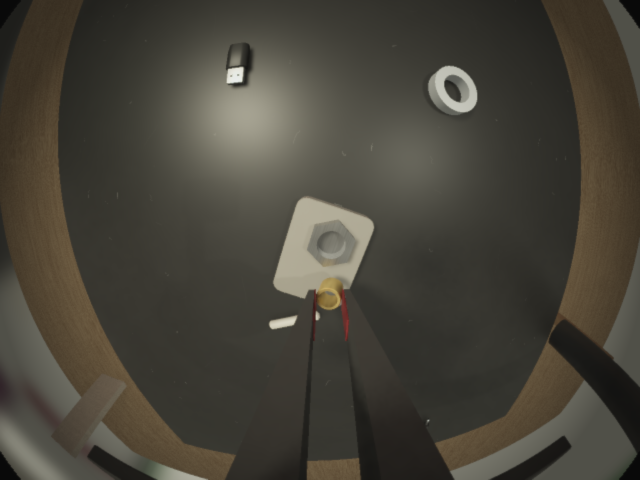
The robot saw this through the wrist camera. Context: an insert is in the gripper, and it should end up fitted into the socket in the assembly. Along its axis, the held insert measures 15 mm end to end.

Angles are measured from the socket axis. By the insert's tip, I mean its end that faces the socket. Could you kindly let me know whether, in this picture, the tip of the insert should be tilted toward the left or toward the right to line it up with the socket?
The tip should be tilted toward the left.
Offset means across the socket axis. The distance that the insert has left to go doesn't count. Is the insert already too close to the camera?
No
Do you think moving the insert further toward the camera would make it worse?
No
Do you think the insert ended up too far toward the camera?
No
